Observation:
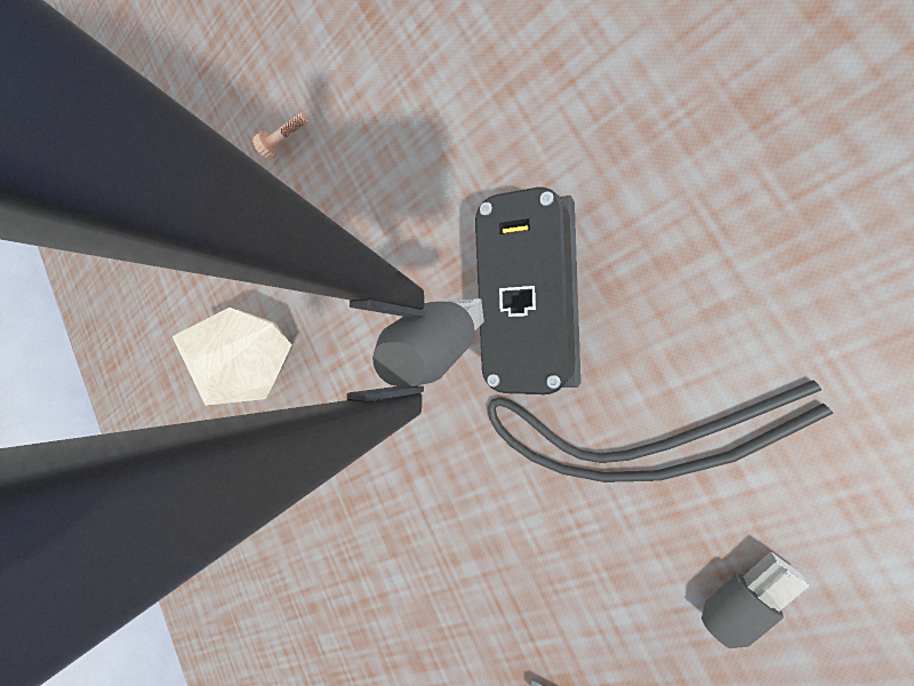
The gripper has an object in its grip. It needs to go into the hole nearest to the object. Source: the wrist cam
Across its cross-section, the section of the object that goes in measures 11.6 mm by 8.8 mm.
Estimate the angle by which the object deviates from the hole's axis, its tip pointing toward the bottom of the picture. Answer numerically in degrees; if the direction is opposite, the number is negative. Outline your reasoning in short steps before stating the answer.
Tip at [463, 310]
30 mm back along its center line: [416, 349]
If it were straight, that would be at [412, 310]
The difference has a component of 38.8 px toward the bottom of the picture
At about 4.47 px/mm, that's 38.8 / 4.47 = 8.7 mm
Its rear end leans asin(8.7 / 30) = 17° that way, so its tip points toward the top of the picture
Final answer: -17

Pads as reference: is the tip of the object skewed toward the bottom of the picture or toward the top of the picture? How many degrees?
Up, 23°

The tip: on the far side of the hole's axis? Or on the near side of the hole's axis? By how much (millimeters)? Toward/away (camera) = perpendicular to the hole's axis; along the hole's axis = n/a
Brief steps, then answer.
Tip at [463, 310], hole at [517, 298]
Gap along the axis ≈ 46.4 mm
Pushed straight in, it lands at [508, 310]
Its miss has a component of 7.7 px to the far side
Scale that way ≈ 2.48 px/mm
Offset = 7.7 / 2.48 = 3.1 mm
Final answer: Far side, 3.1 mm

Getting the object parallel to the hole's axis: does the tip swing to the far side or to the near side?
Near side
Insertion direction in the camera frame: [0.42, -0.05, 0.91]
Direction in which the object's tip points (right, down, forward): [0.38, -0.34, 0.86]
